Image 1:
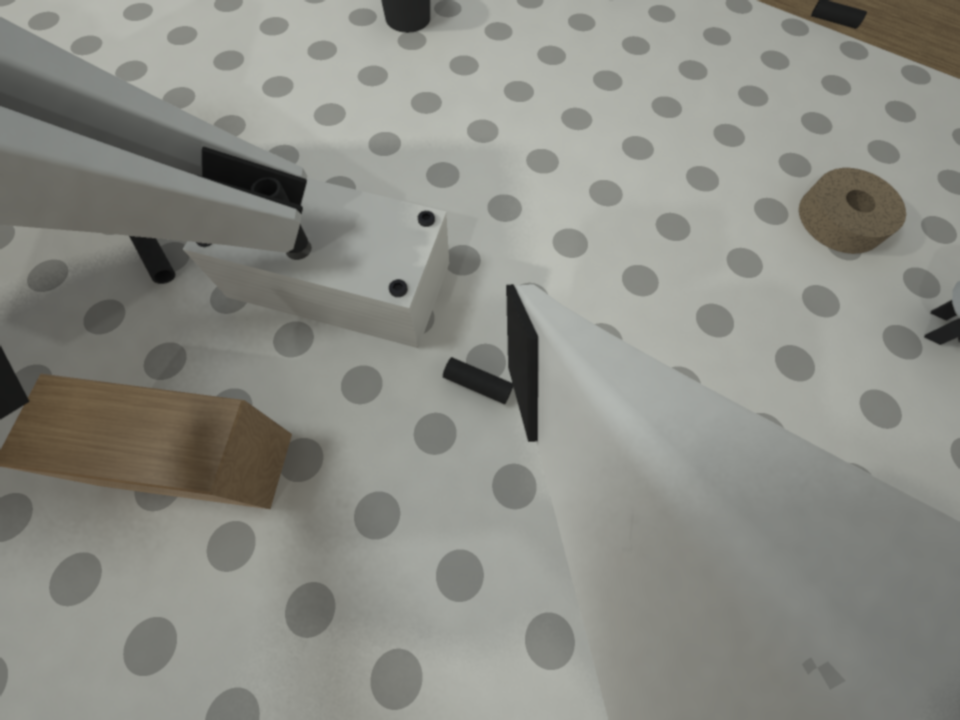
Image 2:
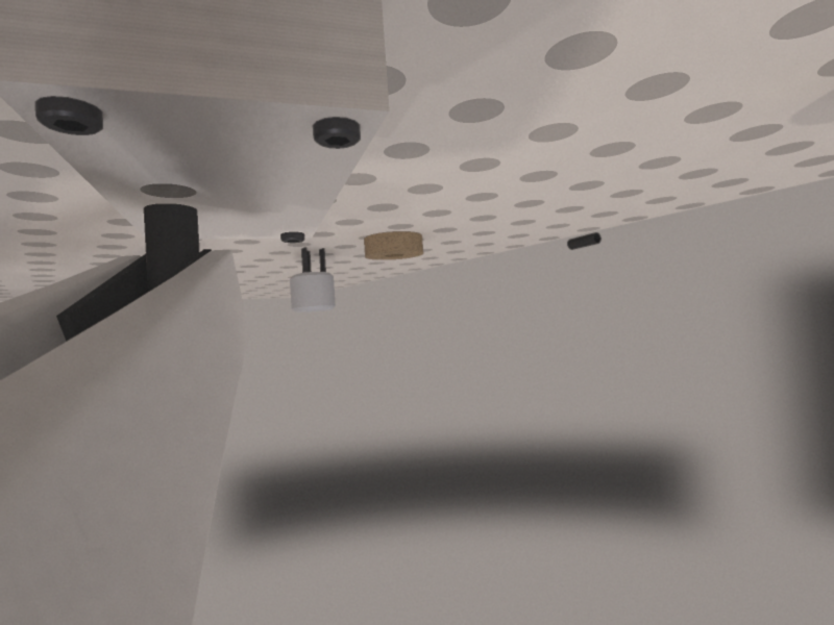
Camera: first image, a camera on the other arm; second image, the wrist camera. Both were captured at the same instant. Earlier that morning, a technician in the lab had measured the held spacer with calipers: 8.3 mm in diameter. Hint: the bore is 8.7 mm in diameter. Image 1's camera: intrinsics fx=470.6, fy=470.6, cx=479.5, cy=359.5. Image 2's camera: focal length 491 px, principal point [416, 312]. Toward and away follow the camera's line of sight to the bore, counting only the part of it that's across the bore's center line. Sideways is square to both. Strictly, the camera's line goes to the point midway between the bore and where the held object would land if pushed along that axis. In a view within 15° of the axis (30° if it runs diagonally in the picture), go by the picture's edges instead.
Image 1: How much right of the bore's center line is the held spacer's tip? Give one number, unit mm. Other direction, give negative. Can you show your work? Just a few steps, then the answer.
Tip at [295, 242], bore at [298, 249]
Gap along the axis ≈ 3.2 mm
Pushed straight in, it lands at [298, 248]
Its miss has a component of 0.3 px right
Scale that way ≈ 3.08 px/mm
Offset = 0.3 / 3.08 = 0.1 mm
Final answer: 0.1
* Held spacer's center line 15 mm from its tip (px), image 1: [278, 211]
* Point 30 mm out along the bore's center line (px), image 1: [262, 183]
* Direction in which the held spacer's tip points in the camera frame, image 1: [-0.03, 0.39, 0.92]
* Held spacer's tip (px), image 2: [171, 209]
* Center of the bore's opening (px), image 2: [168, 191]
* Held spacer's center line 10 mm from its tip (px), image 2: [174, 267]
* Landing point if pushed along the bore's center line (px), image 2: [170, 191]
